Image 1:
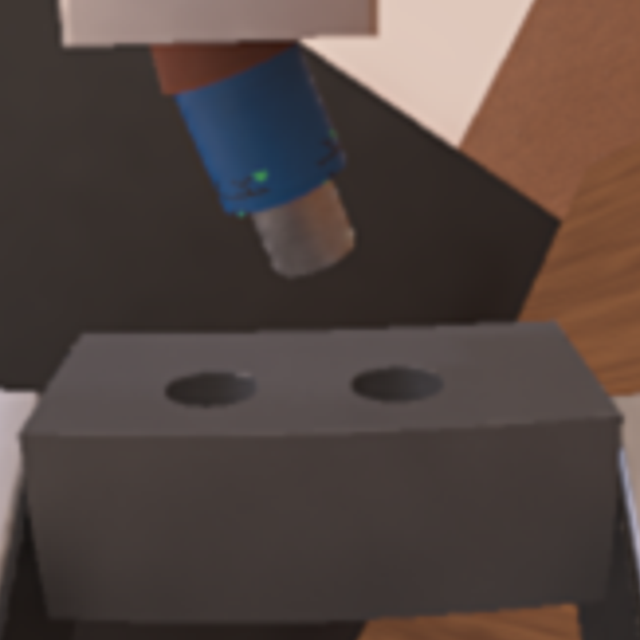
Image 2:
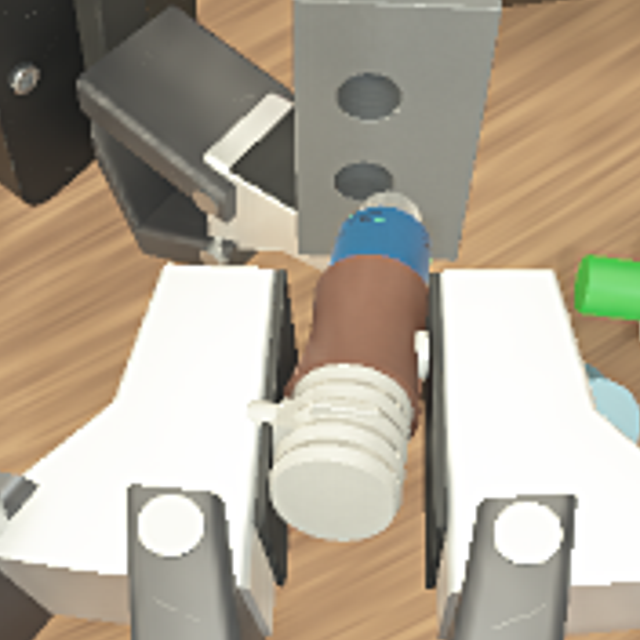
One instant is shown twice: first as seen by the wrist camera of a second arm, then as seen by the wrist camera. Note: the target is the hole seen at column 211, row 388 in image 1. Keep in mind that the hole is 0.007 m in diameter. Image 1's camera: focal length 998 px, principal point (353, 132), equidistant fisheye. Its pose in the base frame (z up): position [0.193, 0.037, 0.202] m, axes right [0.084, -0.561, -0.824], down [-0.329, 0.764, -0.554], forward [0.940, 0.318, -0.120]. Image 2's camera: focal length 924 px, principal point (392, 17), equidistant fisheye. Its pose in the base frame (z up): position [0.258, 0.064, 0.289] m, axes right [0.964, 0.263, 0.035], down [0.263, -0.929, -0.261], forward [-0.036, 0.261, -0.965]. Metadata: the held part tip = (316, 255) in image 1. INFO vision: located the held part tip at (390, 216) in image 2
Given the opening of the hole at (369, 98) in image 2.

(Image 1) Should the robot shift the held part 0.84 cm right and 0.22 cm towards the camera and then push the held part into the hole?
No. That move goes the wrong way. Tilt the held part's rear end 21° right and 6° away from the camera, pivoting on its tip. Shift the held part 0.84 cm left and 0.22 cm towards the camera. Then slide it straight in.

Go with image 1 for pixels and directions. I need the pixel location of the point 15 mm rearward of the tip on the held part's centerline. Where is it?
(238, 73)

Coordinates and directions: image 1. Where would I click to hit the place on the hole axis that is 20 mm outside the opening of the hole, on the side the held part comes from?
(196, 125)

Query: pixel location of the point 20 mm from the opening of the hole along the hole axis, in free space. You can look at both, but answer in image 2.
(364, 248)

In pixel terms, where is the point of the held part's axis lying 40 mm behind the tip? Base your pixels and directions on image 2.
(333, 497)

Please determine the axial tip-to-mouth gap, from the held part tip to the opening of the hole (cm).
0.95 cm

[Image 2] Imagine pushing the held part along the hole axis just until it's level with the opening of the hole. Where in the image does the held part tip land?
(390, 150)

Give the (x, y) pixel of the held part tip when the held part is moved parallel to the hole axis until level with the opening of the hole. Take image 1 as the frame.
(320, 372)

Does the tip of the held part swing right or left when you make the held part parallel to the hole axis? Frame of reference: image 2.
Left

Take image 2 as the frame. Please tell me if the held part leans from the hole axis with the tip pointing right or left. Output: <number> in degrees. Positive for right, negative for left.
6
